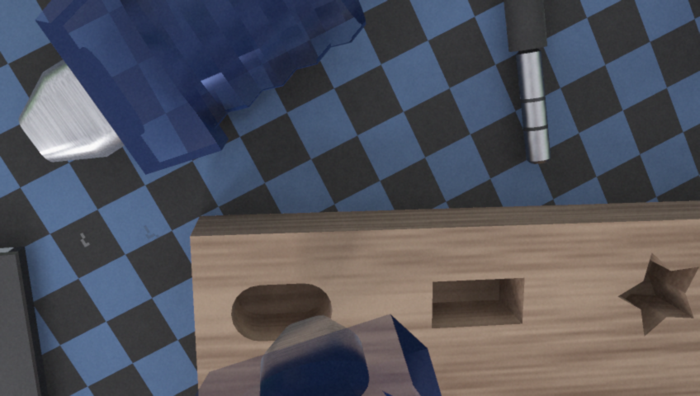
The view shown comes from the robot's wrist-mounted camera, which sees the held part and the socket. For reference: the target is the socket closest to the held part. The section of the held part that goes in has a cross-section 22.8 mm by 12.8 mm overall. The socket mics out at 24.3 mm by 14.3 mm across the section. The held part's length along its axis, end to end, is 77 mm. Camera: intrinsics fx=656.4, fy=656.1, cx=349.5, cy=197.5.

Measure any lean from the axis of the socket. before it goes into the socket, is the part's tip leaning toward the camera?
yes
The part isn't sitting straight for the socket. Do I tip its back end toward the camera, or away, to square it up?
Toward
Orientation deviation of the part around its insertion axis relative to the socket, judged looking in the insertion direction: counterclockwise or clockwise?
counterclockwise
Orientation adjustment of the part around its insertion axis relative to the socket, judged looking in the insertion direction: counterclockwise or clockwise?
clockwise
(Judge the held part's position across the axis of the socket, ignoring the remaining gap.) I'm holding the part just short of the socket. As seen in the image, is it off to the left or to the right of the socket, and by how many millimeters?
To the right, 5.8 mm
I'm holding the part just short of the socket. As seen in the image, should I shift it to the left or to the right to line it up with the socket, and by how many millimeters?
To the left, 5.8 mm
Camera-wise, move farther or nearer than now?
Nearer
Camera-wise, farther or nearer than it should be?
Farther
